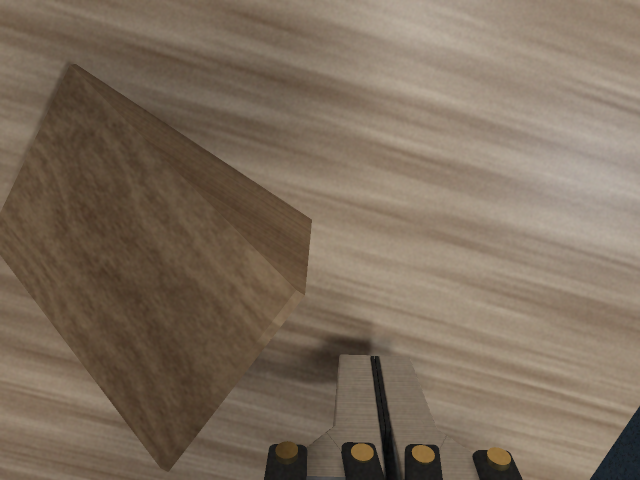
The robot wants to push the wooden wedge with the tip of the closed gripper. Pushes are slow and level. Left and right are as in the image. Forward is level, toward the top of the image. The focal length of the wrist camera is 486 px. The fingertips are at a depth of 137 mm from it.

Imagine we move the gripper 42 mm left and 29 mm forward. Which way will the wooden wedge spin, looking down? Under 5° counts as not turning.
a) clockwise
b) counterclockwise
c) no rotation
c

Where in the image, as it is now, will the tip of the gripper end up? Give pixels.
[215, 298]

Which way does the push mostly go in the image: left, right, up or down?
left

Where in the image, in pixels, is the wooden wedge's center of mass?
[167, 269]
